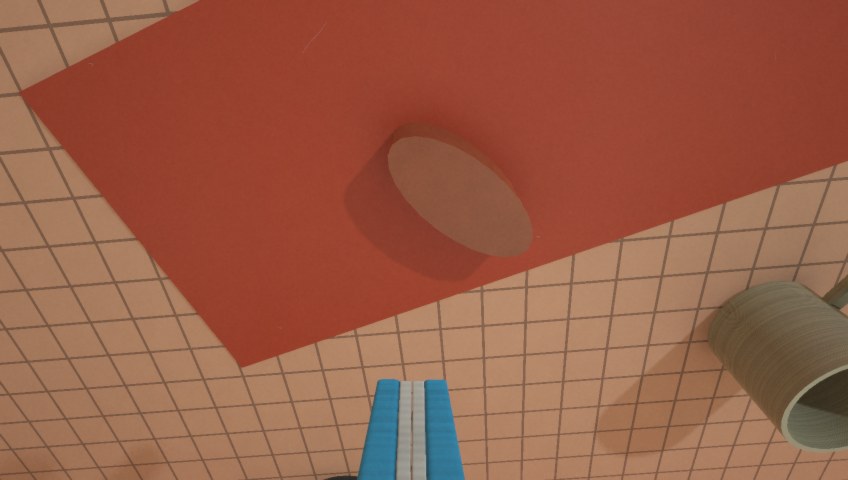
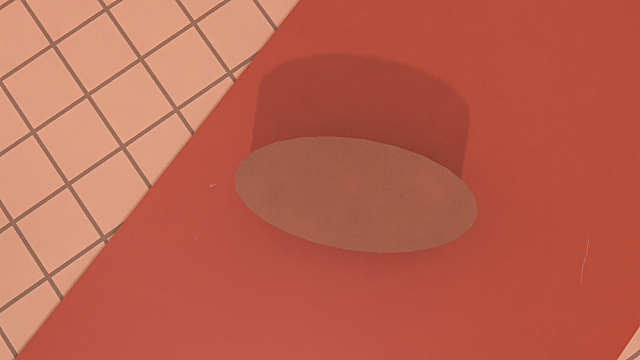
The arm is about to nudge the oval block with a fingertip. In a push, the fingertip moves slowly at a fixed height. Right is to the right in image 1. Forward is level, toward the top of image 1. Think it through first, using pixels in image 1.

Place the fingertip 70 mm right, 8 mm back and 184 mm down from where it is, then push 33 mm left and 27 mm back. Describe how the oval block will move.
Center of mass: (461, 190)
Path: (533, 167) to (475, 210)
Looking along the push, its line passes 16 mm left of the center of mass.
Pushing on the left turns it clockwise.
Answer: It slides, and turns clockwise by about 35° (seen from above).
